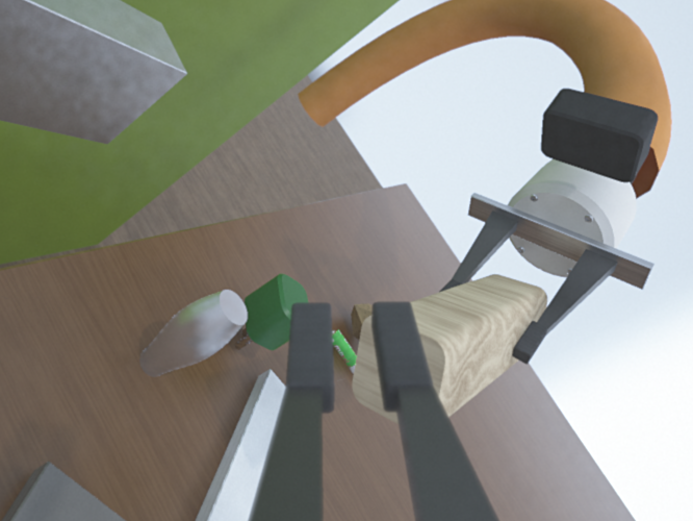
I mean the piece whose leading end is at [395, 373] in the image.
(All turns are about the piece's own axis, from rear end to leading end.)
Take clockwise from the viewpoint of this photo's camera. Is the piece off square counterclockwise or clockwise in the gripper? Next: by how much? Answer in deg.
counterclockwise, 9.8 degrees
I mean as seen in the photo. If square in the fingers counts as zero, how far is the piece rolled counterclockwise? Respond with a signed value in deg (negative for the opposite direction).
9.8
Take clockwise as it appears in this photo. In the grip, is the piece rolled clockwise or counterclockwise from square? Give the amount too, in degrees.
counterclockwise, 9.8 degrees
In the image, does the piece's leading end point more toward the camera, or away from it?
toward
